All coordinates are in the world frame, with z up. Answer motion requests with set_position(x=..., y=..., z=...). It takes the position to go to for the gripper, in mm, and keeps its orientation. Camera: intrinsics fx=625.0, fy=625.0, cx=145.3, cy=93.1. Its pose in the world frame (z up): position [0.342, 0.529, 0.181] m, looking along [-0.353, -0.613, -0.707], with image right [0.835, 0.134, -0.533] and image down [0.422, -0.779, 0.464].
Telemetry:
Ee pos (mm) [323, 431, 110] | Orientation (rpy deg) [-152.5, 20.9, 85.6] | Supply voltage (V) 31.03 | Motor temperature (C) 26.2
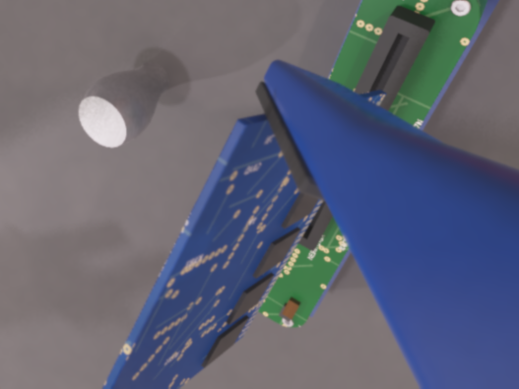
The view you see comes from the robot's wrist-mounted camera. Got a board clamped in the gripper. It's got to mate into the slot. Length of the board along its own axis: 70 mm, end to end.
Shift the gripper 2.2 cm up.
set_position(x=323, y=431, z=132)
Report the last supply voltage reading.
31.03 V
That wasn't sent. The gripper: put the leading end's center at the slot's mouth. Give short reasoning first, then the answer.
Now at [323, 431, 110]
Move by [0, 4, -29]
x: 323 + 0 = 323
y: 431 + 4 = 435
z: 110 - 29 = 81
Final answer: set_position(x=323, y=435, z=81)
